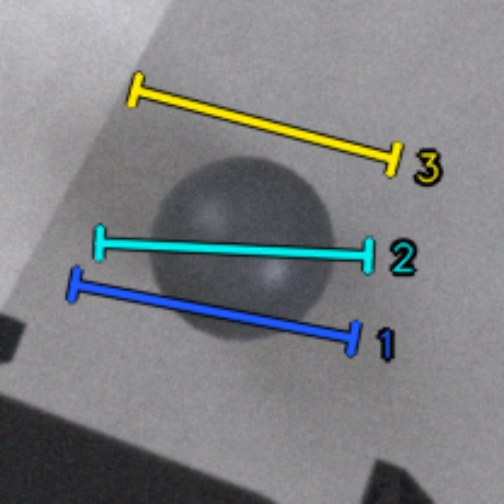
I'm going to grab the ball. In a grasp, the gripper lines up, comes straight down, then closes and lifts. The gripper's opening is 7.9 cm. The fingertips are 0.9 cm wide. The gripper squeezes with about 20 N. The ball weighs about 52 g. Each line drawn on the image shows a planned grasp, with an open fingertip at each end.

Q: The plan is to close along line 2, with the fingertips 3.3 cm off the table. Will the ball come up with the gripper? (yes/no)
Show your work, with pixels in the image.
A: Open fingertips: (99, 242) and (368, 255)
Way in: clear.
The fingers overlap it by 2.2 cm from their tips.
Width at the pads: 5.3 cm
Once gripped, the pads press on it about 10° from head-on.
Weight: about 52 g
Center of mass: (243, 248), 0.1 cm horizontally from the middle of where it's gripped
The pads can hold that.
Answer: yes
